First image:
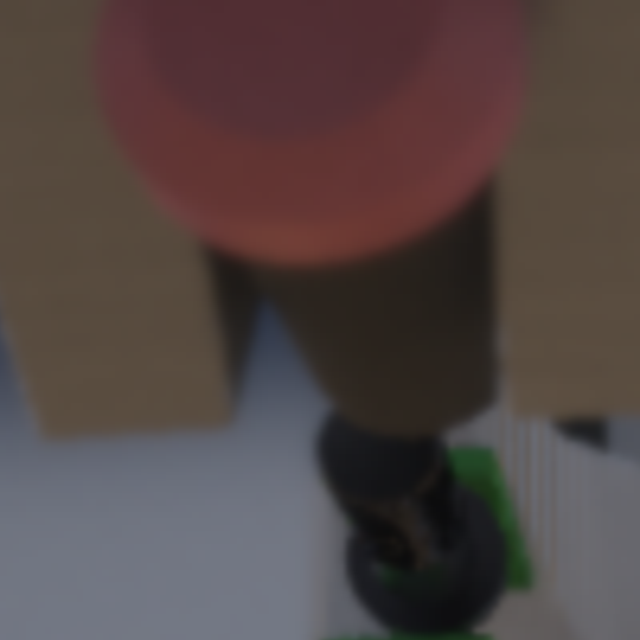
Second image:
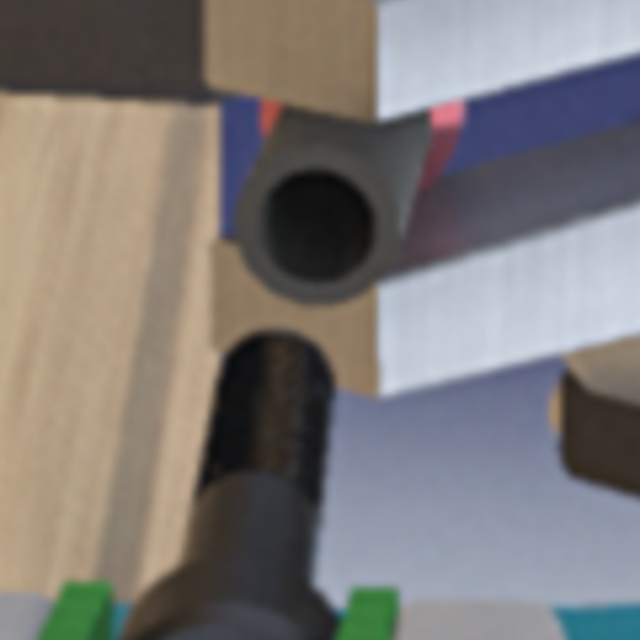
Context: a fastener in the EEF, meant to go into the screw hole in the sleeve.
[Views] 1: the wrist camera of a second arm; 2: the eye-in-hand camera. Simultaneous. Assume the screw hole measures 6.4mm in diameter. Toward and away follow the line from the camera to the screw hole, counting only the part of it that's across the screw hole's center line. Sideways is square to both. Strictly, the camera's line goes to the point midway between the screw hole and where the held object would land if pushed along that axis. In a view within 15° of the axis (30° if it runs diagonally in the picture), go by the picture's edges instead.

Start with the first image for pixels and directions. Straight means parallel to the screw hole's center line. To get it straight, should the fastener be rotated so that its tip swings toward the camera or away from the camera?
Away from the camera

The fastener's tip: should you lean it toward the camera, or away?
away

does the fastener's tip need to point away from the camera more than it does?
yes

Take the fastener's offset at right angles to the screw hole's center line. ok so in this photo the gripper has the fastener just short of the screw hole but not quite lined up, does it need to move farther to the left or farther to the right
farther to the right

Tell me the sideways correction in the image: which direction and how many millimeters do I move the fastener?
Right, 3.3 mm
